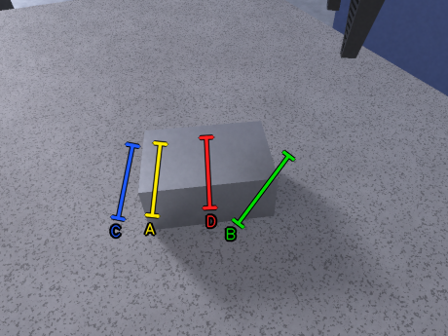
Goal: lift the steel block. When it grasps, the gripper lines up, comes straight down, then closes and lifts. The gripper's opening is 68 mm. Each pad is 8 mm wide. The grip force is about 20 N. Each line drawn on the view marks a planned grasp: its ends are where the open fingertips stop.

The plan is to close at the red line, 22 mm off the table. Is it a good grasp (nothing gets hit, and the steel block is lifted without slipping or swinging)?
Yes
